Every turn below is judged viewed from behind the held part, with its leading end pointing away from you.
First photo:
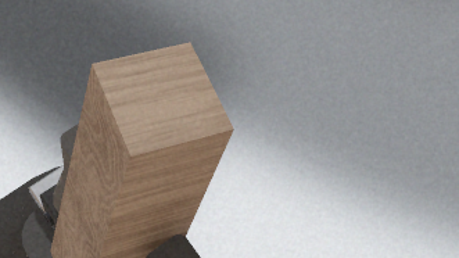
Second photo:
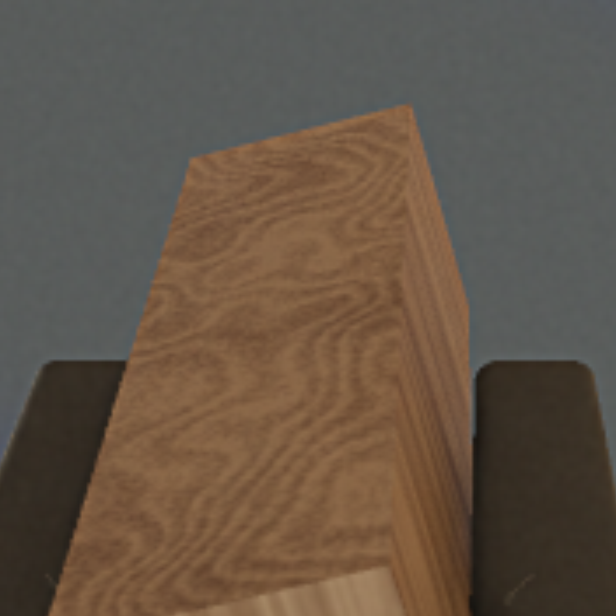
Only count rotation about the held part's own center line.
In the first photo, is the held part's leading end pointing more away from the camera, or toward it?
toward

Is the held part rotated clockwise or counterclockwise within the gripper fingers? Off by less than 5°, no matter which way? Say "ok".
counterclockwise
